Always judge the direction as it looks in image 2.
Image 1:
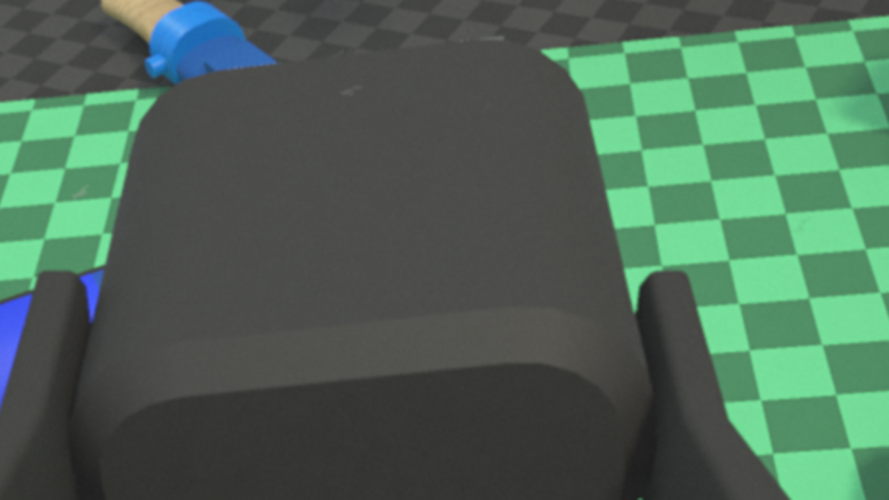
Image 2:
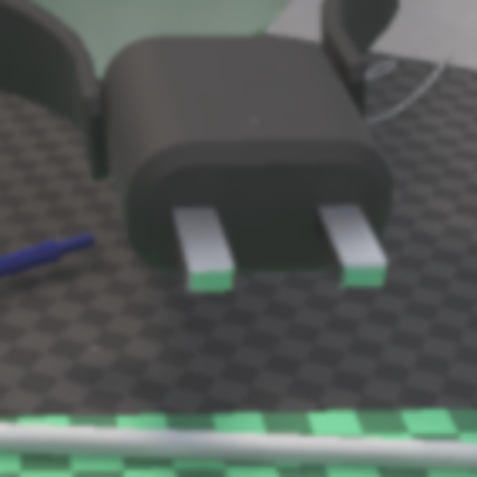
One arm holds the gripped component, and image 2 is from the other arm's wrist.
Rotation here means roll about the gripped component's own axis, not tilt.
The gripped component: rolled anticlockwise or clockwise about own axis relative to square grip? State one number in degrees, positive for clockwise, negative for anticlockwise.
+8
